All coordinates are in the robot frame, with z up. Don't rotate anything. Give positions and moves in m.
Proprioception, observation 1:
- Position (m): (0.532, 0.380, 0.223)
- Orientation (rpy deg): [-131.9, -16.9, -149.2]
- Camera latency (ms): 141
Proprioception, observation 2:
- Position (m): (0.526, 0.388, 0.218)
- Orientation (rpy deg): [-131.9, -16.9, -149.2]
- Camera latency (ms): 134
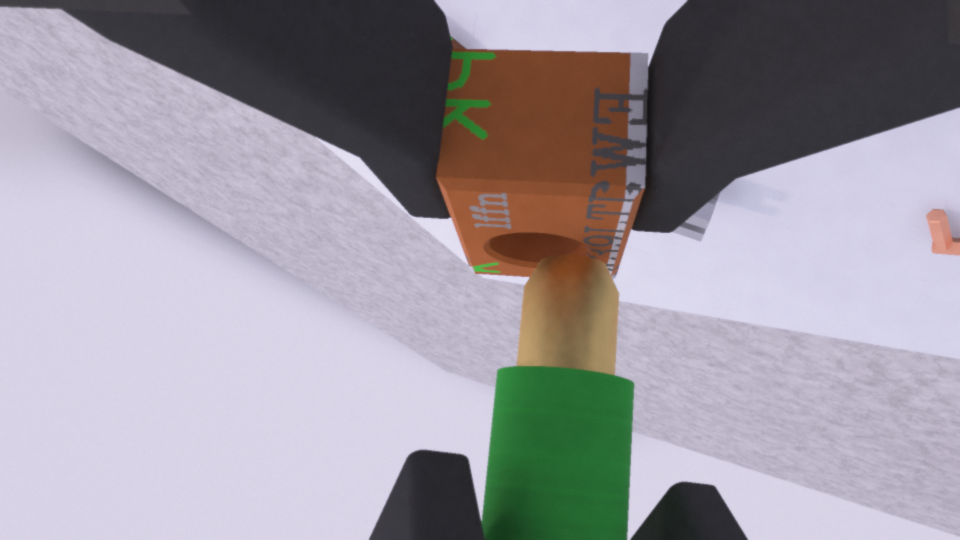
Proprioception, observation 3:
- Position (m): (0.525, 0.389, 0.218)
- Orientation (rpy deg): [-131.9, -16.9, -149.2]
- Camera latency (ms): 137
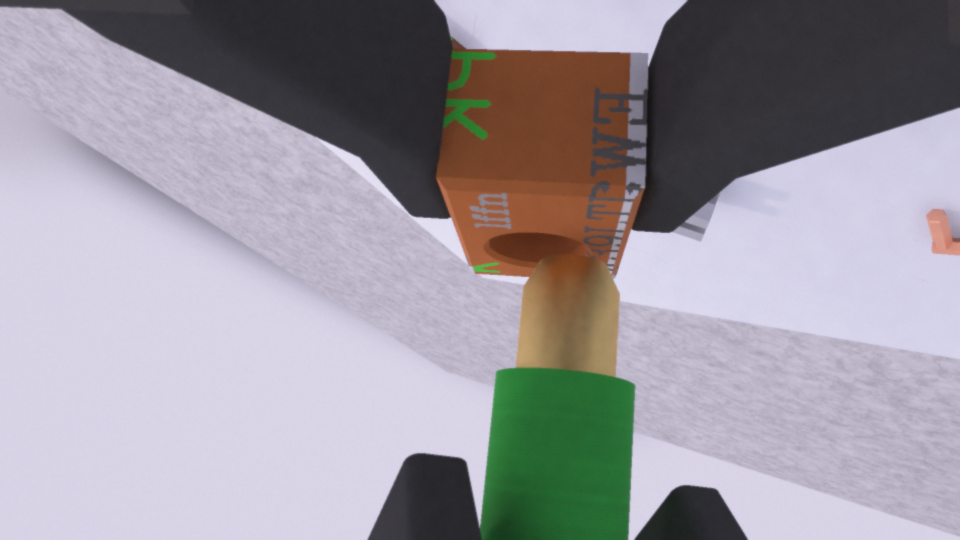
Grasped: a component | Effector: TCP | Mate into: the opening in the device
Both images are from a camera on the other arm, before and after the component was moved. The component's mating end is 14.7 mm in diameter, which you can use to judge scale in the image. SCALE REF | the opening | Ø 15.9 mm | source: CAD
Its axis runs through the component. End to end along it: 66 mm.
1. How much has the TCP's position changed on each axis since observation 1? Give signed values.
(-0.007, 0.009, -0.005)
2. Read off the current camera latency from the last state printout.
137 ms
